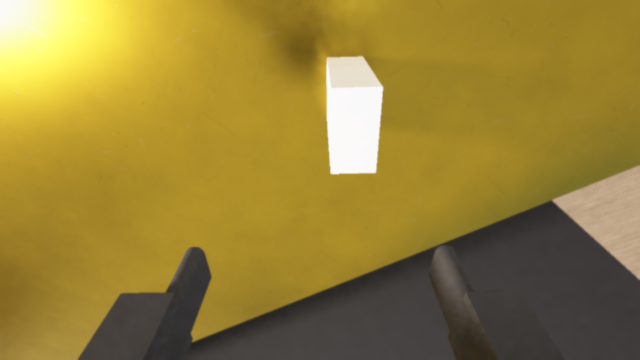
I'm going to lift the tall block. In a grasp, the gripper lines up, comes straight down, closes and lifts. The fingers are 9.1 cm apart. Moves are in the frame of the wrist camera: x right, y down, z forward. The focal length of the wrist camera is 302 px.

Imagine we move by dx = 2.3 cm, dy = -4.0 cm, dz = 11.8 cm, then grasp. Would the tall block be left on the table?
Yes

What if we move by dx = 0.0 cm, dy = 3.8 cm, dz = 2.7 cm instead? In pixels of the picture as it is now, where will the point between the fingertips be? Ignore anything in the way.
[319, 322]

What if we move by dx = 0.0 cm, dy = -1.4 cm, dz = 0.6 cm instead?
[320, 225]

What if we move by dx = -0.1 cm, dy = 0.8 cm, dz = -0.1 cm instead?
[318, 280]
